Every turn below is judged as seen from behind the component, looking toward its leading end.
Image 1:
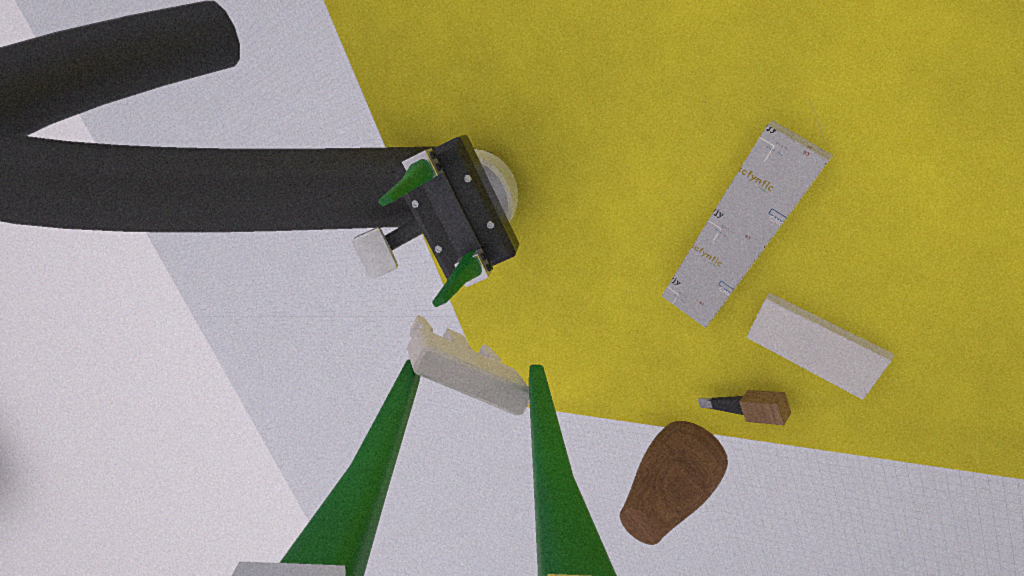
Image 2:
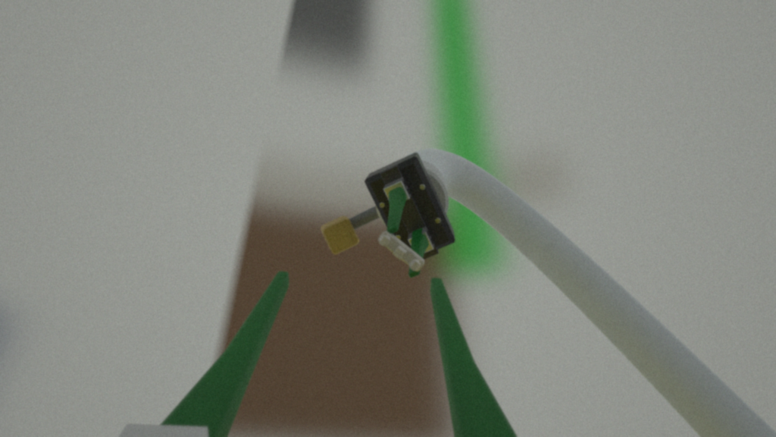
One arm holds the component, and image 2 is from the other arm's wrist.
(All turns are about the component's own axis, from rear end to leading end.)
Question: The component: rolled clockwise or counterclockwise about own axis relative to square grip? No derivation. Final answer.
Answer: Clockwise
